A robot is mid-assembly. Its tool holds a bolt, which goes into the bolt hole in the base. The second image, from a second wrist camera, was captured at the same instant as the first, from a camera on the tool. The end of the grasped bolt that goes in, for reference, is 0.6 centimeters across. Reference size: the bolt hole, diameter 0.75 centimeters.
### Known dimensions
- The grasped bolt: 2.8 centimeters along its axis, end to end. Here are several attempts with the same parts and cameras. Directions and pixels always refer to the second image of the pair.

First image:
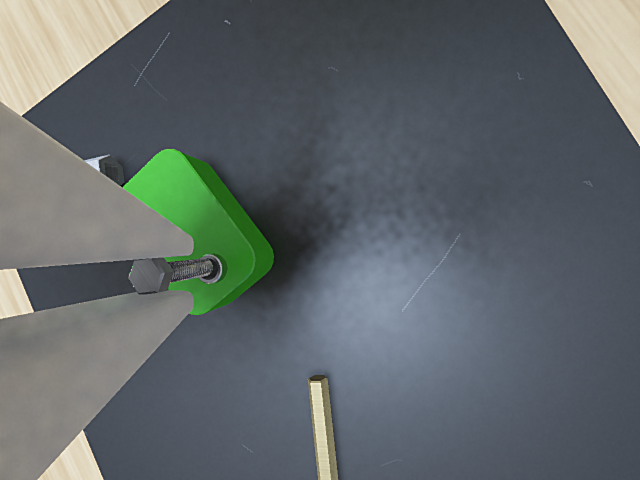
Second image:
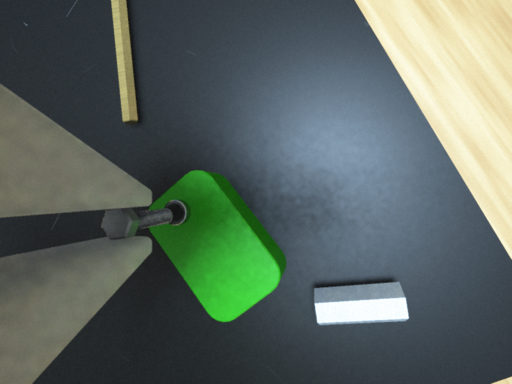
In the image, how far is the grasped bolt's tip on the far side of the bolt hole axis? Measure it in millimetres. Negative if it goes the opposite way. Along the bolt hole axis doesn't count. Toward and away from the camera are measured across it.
+1.4

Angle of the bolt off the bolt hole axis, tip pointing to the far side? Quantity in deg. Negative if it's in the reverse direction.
0

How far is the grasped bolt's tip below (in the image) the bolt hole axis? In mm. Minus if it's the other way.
+0.8

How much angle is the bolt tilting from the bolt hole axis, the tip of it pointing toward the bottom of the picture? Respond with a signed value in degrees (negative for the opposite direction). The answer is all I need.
0

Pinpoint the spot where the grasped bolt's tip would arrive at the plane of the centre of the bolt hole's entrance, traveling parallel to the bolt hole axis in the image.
[171, 215]

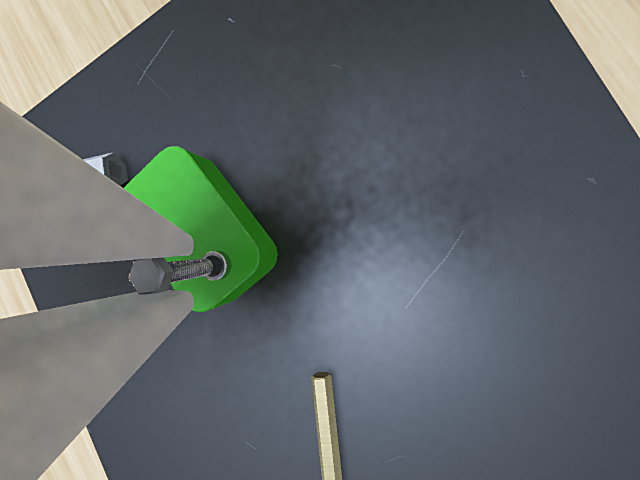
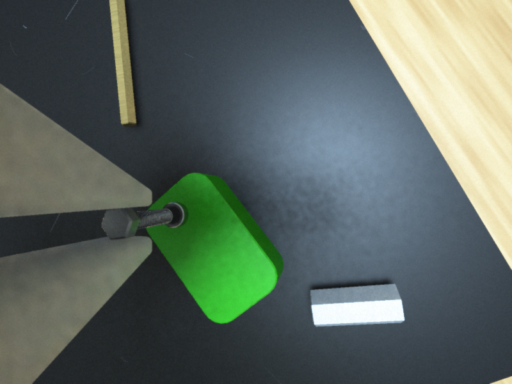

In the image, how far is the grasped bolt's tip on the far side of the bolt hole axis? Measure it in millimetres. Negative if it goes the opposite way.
0.0

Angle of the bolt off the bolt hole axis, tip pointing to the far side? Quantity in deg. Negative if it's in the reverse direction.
0

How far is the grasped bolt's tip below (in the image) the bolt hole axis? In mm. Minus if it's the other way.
0.0

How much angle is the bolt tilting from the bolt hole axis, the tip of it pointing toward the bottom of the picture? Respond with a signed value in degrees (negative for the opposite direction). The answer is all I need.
0

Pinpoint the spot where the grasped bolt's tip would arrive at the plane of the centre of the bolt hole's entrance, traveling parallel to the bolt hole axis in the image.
[172, 215]

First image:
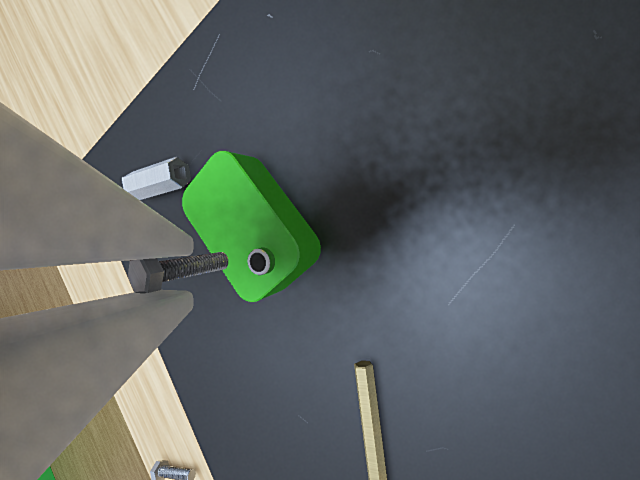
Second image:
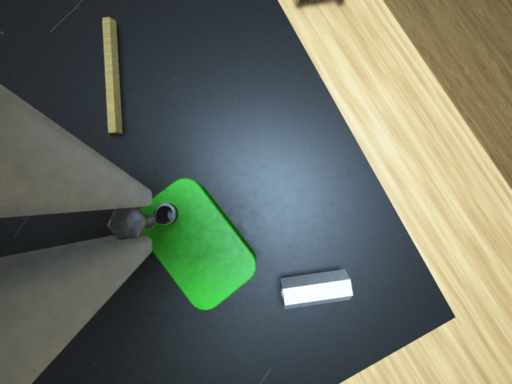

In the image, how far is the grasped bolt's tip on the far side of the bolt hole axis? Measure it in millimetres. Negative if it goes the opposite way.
+0.1

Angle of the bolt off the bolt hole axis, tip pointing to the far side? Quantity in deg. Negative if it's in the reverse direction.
+8

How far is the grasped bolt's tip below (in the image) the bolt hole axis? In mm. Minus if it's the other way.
+3.5

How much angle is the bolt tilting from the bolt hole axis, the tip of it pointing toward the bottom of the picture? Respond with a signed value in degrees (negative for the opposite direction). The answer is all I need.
0

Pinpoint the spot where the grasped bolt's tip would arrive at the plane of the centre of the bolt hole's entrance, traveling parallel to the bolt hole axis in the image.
[163, 221]

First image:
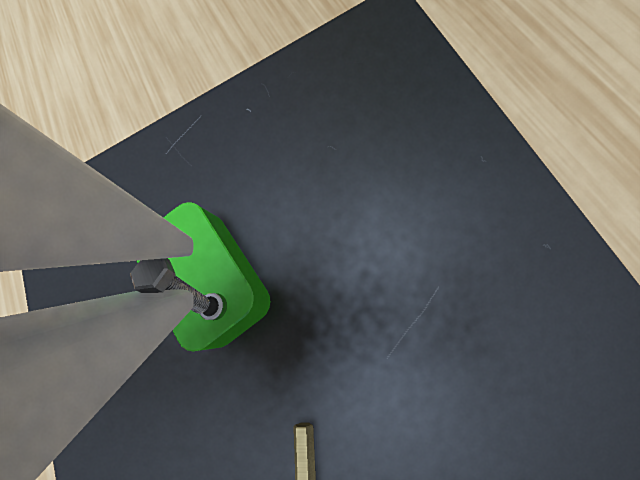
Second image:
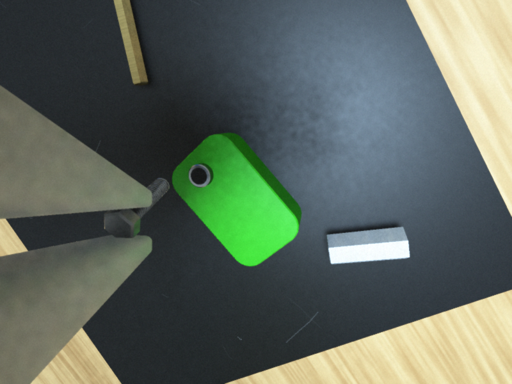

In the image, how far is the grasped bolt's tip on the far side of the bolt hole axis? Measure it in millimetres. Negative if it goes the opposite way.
+6.6

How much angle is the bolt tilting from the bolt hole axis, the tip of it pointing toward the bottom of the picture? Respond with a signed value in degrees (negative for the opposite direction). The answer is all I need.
-14

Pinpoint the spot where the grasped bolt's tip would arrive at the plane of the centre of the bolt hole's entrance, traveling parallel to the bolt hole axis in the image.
[183, 176]

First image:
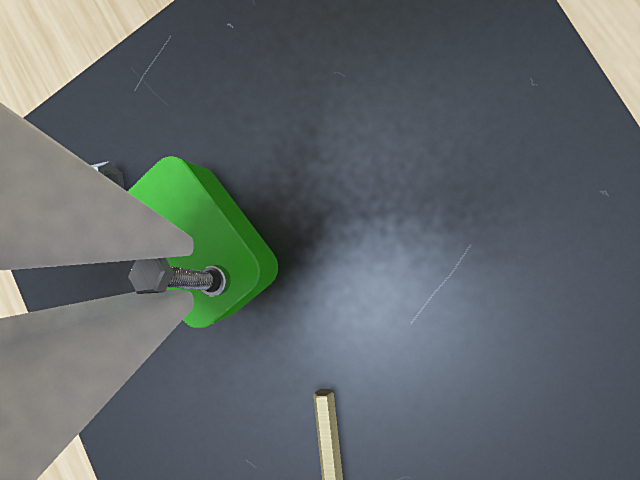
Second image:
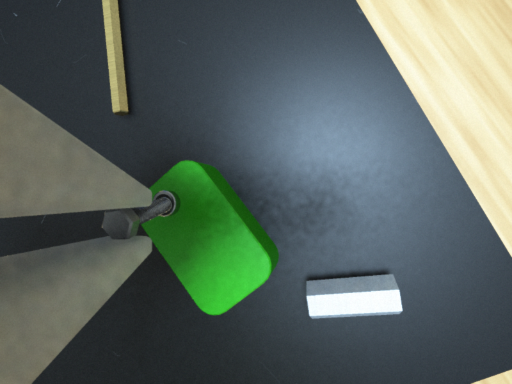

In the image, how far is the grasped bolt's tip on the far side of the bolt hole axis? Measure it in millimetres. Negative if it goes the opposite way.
-1.4

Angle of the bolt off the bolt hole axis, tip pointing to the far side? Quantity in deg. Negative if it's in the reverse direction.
0

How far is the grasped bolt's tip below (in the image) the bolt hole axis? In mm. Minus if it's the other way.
+0.4

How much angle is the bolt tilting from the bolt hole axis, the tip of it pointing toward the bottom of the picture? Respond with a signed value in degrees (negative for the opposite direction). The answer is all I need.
-10

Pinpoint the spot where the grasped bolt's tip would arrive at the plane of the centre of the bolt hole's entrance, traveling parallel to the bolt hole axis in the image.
[166, 204]

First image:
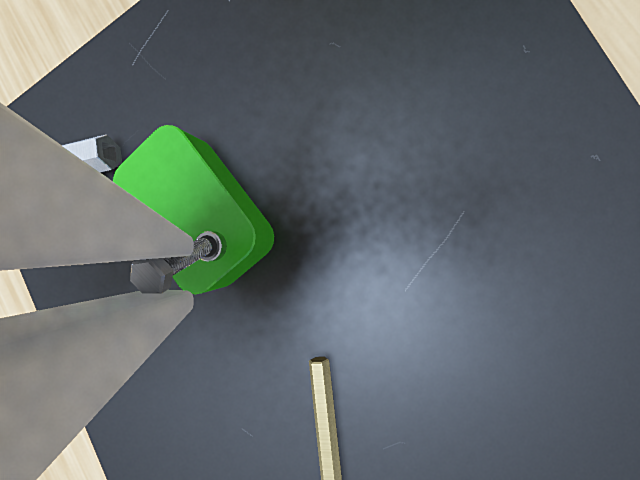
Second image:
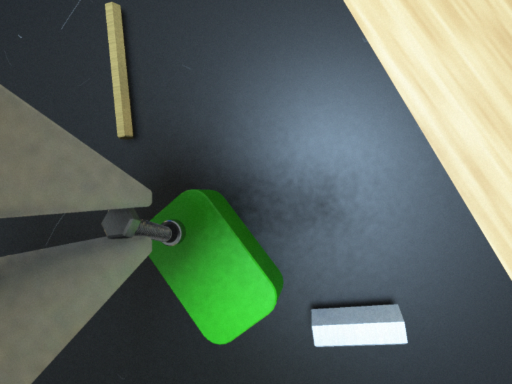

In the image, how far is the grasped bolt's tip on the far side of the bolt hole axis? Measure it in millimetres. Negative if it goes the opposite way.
+0.3

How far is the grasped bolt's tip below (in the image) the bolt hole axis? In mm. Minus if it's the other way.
0.0

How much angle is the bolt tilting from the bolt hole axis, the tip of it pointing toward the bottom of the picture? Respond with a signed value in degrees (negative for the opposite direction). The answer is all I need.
+16

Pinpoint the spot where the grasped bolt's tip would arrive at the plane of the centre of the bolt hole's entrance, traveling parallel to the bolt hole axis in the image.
[168, 233]
